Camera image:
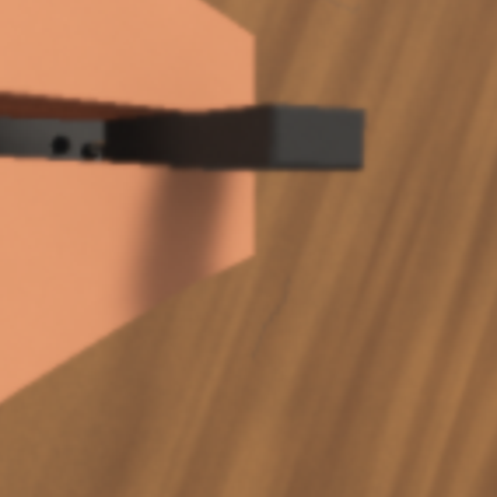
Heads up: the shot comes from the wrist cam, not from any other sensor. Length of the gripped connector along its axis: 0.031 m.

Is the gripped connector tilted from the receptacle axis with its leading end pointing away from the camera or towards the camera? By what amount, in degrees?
7° away

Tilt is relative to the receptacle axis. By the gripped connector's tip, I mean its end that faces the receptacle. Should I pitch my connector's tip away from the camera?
No.

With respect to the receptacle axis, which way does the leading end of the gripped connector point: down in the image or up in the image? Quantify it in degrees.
1° up

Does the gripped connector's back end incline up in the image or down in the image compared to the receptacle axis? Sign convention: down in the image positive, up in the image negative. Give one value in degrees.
1

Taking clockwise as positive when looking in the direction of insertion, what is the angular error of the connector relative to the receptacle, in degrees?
-9°

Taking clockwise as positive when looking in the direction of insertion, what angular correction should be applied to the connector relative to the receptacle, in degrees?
9°

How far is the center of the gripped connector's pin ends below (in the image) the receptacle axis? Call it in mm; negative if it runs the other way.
0.1

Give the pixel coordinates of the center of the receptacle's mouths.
[75, 149]

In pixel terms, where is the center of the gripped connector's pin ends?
[112, 148]

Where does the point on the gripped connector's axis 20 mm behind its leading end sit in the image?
[231, 141]

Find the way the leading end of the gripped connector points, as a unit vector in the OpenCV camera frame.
[-0.51, -0.03, 0.86]

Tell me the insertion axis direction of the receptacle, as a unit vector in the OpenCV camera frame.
[-0.61, -0.01, 0.79]

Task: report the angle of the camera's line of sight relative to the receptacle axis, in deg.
27

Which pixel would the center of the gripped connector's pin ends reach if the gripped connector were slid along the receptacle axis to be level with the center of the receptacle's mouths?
[74, 151]

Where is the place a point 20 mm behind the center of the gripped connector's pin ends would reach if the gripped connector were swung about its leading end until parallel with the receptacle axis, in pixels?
[264, 135]
